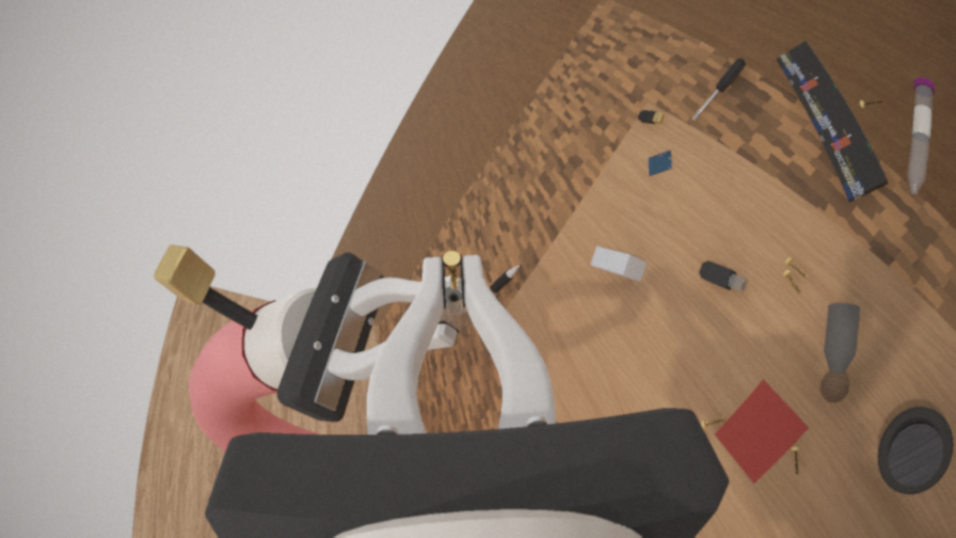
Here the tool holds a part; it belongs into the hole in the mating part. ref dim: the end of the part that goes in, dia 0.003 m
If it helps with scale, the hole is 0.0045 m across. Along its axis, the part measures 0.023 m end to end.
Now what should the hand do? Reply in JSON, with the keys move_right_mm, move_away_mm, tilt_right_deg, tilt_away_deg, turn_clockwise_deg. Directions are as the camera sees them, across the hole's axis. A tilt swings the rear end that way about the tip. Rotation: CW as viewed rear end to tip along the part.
{"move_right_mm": -0.1, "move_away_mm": -2.1, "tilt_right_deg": 1, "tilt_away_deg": 0, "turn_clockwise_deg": 0}
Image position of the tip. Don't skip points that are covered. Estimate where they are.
(454, 286)
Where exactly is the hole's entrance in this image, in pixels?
(454, 297)
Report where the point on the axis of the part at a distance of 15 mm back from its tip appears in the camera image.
(452, 268)
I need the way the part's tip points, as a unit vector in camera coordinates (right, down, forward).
[0.00, 0.54, 0.84]
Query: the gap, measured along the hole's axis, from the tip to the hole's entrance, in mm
6.2
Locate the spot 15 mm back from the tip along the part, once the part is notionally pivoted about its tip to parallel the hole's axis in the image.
(453, 268)
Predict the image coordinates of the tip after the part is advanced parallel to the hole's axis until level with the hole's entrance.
(454, 293)
